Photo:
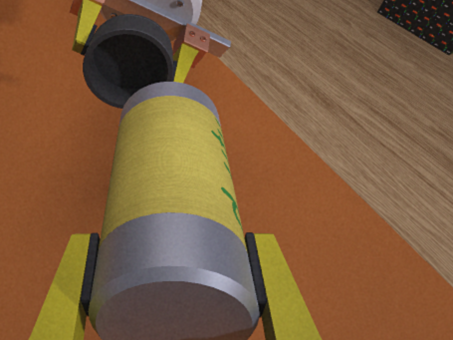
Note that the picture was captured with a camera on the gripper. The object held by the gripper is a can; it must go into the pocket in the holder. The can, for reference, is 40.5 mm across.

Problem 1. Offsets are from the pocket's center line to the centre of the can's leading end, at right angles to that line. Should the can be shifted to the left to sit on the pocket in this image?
Yes

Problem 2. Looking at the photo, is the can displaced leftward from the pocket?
No

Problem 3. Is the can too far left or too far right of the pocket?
right

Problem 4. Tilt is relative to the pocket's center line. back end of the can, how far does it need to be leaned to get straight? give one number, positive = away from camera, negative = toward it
-2°

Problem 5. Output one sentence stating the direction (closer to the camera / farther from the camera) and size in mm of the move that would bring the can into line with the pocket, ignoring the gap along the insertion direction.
Move it 5 mm farther from the camera.

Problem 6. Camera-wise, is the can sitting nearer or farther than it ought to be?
nearer

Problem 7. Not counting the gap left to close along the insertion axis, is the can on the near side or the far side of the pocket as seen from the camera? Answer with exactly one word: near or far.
near
